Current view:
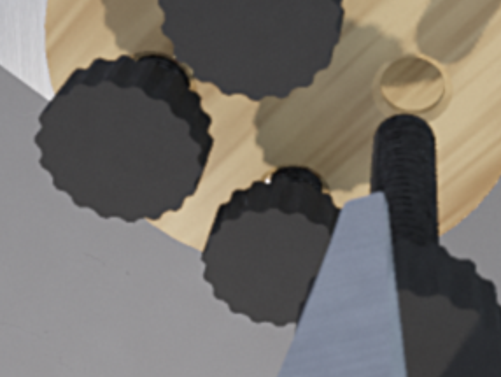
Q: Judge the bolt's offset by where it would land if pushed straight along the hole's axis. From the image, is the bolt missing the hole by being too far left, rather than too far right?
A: Yes
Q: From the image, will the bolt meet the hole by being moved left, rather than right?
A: No
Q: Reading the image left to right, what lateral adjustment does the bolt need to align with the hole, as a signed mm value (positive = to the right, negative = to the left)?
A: +1 mm
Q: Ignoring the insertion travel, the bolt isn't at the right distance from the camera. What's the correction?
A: Bring it closer to the camera.
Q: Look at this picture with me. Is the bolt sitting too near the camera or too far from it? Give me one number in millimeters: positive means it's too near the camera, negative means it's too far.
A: -4 mm
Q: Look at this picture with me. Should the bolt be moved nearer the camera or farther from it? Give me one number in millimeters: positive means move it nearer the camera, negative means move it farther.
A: +4 mm
